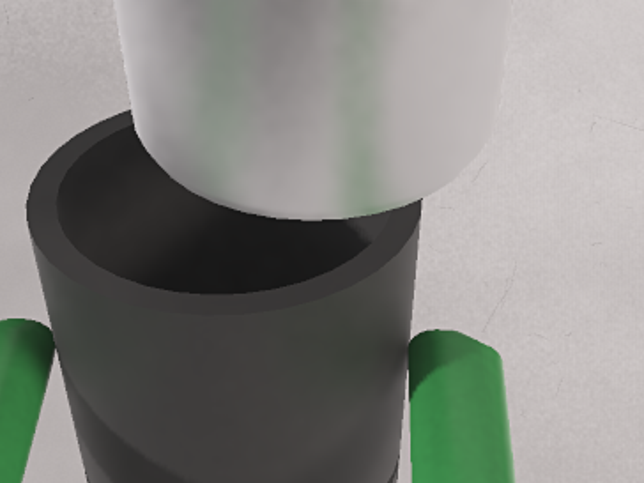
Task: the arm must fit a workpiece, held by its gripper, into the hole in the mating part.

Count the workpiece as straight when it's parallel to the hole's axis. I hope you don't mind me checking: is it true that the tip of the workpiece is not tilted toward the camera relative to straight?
Yes

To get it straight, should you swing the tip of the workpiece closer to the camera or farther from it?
closer

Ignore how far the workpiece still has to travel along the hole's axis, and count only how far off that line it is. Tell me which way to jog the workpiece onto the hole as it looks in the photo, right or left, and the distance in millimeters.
Left, 6.1 millimeters

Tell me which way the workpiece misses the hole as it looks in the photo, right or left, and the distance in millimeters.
Right, 6.1 millimeters

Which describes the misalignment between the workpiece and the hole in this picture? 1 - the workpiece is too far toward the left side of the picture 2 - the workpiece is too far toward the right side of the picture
2

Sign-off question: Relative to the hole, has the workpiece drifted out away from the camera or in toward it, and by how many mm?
In toward the camera, 3.0 mm

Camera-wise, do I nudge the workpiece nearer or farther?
farther
